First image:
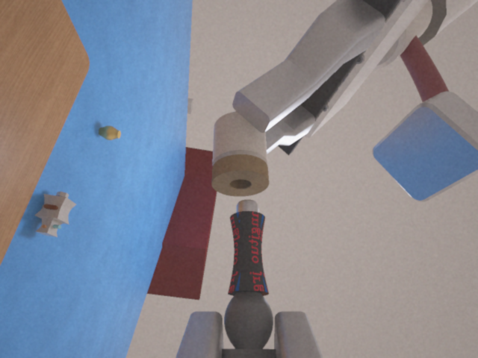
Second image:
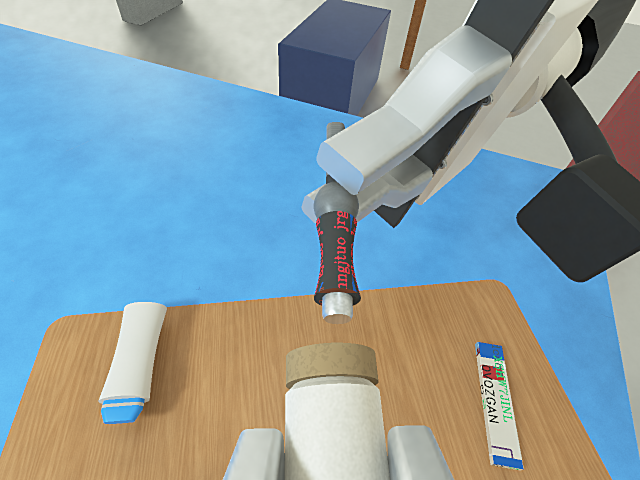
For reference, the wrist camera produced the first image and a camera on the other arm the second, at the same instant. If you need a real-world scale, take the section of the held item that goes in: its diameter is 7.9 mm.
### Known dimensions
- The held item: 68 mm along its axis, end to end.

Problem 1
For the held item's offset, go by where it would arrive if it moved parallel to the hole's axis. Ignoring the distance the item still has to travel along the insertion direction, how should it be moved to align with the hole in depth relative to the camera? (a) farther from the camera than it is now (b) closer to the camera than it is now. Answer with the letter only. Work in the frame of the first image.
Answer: a

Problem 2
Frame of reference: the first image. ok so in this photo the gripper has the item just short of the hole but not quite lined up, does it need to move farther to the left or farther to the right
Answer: farther to the left

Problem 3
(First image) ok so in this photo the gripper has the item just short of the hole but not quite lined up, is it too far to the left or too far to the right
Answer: too far to the right

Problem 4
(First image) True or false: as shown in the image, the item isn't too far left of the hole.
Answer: True

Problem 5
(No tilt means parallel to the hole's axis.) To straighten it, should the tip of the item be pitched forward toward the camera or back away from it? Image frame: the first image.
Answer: The tip should be pitched forward toward the camera.
